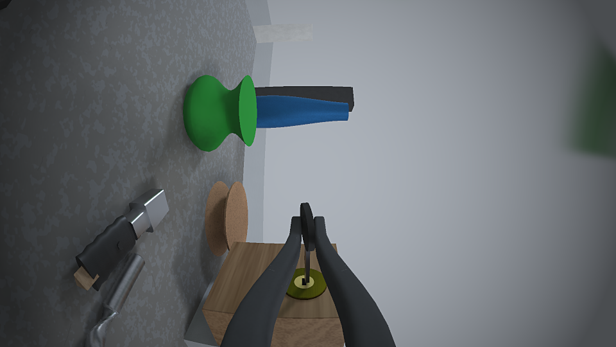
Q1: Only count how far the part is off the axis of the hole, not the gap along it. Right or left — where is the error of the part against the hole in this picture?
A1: Right
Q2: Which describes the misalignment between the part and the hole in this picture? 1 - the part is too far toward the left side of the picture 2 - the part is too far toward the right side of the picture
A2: 2
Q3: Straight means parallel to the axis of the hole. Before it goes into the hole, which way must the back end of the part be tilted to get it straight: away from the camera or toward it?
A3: The back end must be tilted 10° away from the camera.
